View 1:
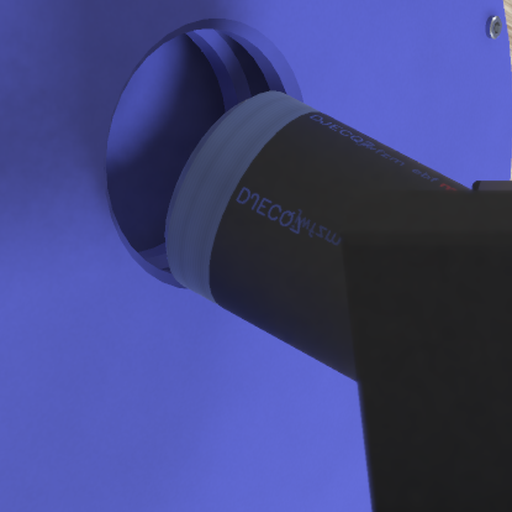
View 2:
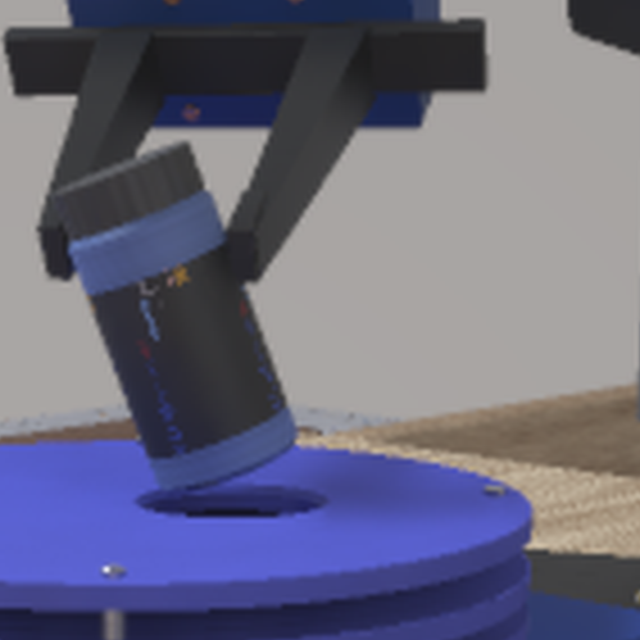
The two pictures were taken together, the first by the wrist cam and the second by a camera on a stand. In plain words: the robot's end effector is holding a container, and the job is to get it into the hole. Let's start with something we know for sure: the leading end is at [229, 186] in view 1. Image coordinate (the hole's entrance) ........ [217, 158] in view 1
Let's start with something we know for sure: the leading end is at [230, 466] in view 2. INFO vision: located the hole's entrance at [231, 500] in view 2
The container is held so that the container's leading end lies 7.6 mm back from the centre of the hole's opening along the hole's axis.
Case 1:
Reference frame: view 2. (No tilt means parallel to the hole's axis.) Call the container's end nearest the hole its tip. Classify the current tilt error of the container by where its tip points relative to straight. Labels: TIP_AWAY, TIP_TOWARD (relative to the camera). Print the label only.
TIP_AWAY
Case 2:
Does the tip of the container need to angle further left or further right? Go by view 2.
Further left
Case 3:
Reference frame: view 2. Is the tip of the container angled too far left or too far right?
Too far right
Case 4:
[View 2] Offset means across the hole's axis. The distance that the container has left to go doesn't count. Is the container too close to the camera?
No.
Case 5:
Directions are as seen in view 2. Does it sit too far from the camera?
Yes.
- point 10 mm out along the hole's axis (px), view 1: [259, 169]
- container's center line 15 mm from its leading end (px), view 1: [301, 225]
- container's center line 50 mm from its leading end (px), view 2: [162, 280]
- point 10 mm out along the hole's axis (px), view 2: [231, 461]
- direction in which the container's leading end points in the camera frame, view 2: [0.37, 0.89, 0.26]
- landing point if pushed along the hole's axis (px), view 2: [230, 496]
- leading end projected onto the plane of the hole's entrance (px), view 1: [197, 178]
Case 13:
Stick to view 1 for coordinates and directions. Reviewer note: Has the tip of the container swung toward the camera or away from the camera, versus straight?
The tip has swung 17° toward the camera.
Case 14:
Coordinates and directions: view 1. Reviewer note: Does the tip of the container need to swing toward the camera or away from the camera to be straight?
The tip needs to swing 17° away from the camera.
